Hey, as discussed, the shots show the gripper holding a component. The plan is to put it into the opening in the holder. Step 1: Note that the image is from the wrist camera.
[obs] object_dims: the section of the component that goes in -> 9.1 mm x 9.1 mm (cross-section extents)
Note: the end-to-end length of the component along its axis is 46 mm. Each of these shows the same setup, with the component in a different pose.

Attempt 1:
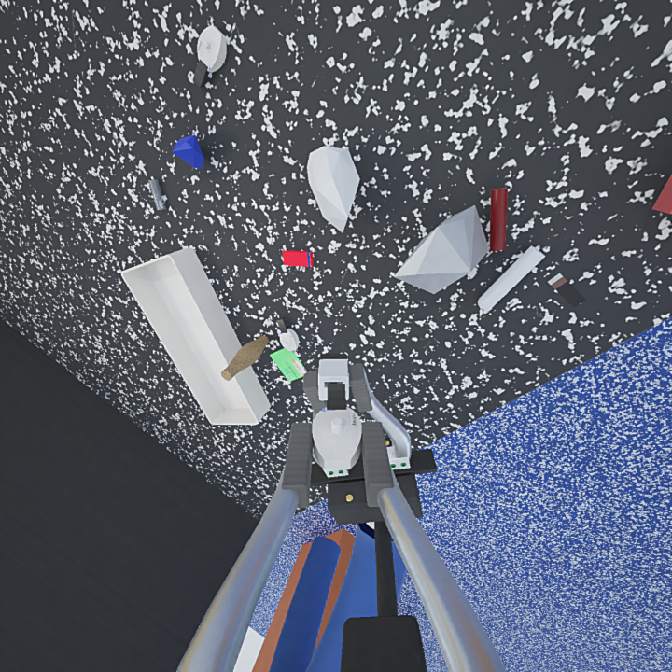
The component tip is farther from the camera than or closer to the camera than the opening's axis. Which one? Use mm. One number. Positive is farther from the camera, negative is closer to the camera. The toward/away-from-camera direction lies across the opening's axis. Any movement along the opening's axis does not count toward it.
-1.7

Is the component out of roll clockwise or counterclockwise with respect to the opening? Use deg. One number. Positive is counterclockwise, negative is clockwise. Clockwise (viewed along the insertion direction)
0

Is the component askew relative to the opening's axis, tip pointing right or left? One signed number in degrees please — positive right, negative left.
0

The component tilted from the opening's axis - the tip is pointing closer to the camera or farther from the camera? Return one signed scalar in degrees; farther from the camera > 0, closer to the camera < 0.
0

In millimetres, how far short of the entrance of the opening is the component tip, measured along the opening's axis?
3.0 mm

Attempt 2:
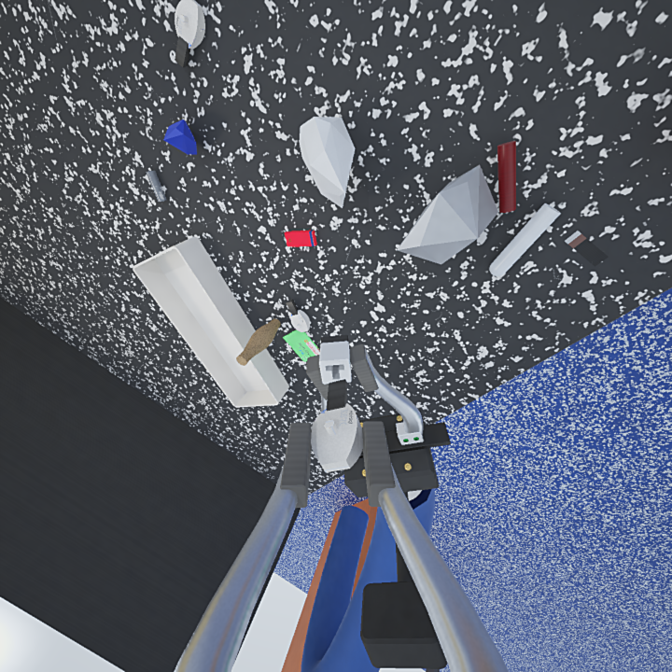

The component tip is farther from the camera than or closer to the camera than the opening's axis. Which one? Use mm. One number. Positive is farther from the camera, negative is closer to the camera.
+2.9

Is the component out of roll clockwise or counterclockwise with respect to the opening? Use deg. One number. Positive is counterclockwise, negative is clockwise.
+14

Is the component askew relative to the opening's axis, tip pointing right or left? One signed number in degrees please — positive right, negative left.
+2

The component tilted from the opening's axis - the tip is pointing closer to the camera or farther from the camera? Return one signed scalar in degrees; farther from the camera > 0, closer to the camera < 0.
0

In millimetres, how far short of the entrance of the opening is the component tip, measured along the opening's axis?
8.1 mm

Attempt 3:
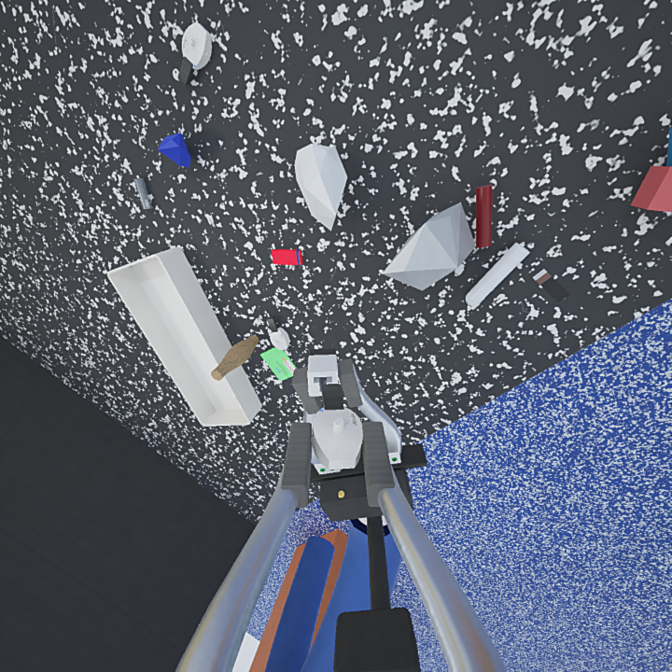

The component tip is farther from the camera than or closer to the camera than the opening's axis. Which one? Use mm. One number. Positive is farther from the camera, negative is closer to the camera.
+0.1

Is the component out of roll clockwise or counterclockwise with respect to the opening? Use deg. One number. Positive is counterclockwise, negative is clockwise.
-4

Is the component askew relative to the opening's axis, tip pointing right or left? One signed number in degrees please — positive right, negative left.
-5

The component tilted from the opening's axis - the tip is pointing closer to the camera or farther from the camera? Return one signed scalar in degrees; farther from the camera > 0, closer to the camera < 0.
0

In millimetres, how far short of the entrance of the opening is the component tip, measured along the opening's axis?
5.0 mm

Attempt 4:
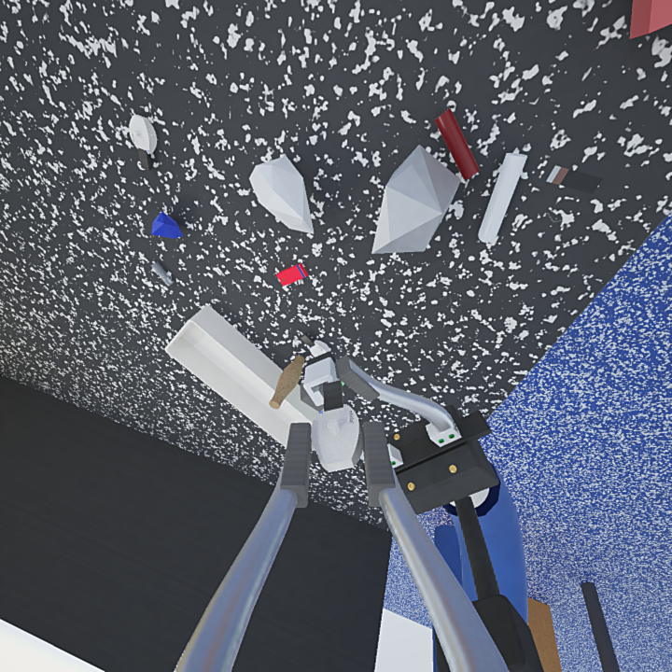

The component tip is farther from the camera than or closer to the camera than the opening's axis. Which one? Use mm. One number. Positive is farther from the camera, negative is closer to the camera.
-2.5

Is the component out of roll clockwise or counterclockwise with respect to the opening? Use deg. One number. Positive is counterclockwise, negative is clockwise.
-12

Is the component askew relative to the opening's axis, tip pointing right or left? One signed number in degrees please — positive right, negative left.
-3

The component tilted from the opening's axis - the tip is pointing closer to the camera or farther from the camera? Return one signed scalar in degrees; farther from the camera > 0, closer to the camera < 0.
-3

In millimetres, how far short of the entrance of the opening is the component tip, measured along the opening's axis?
0.5 mm

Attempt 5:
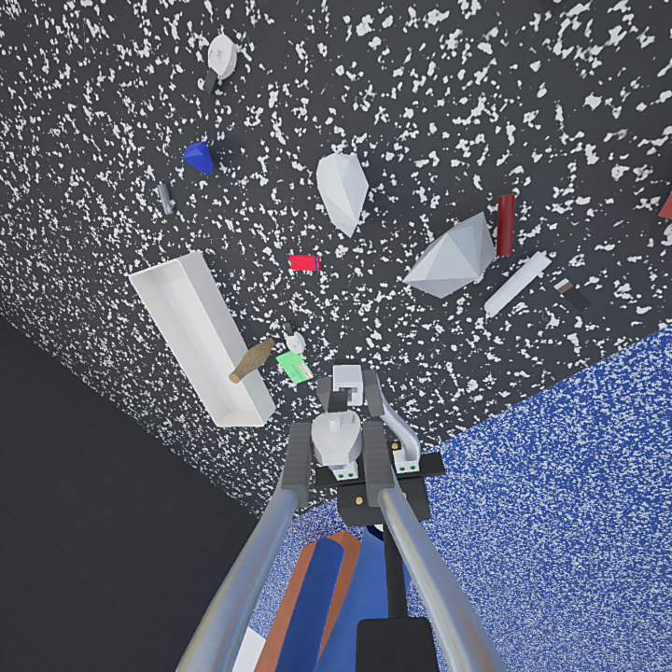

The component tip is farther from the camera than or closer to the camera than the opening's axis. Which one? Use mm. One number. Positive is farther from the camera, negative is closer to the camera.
-1.8

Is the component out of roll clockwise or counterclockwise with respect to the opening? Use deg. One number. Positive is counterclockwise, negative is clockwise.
+6

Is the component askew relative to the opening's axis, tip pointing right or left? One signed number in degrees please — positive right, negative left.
+3

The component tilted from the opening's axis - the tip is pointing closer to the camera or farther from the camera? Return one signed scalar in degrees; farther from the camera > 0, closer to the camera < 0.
+9

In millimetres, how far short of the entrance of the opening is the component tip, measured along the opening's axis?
4.5 mm

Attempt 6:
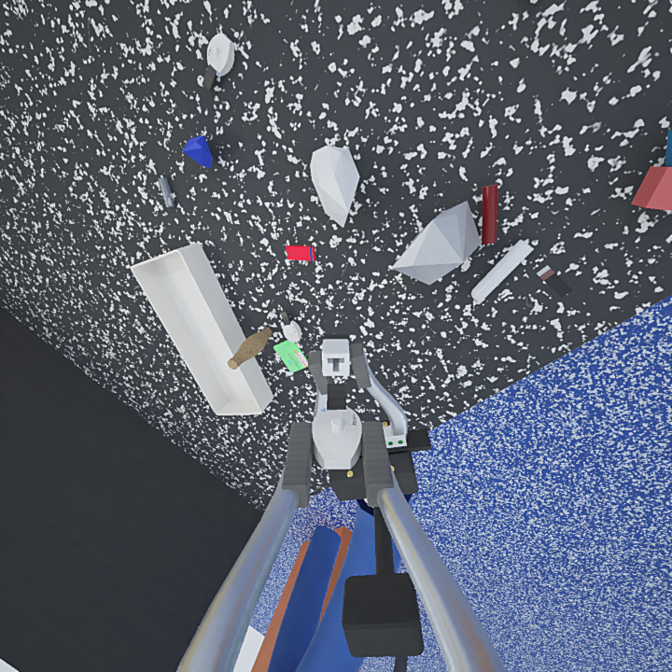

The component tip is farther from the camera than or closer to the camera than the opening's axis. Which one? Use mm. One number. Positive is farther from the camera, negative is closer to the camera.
0.0

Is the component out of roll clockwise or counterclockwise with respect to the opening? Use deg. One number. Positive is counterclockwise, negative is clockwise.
0

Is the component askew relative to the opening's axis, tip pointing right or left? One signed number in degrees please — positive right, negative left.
0

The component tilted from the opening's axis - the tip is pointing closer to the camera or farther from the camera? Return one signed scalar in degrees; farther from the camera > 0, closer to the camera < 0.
0

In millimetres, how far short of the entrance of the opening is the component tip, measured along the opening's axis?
23.4 mm

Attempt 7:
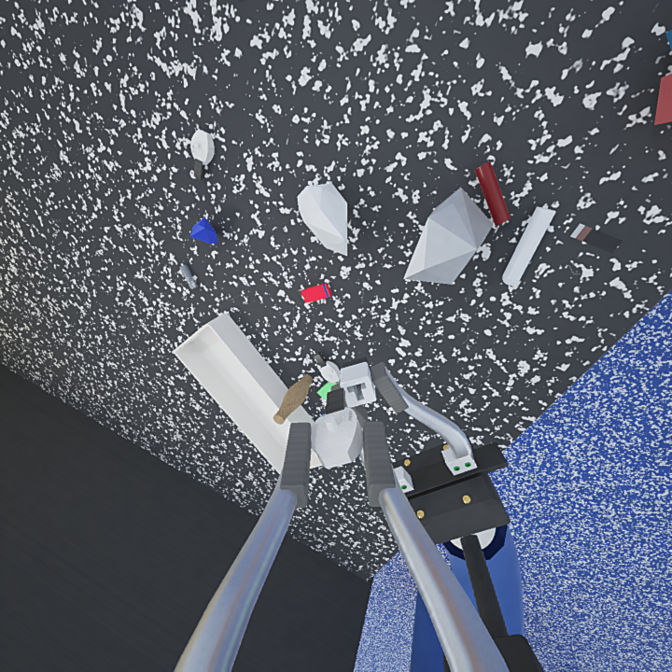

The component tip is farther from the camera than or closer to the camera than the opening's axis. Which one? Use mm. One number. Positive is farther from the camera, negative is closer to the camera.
+0.8

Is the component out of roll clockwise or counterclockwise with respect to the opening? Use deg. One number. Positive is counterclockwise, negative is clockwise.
+1

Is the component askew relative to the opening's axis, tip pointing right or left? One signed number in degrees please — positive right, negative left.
-1

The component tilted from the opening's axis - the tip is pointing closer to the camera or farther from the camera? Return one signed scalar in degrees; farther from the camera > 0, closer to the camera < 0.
+1

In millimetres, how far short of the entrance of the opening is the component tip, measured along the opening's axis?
2.6 mm
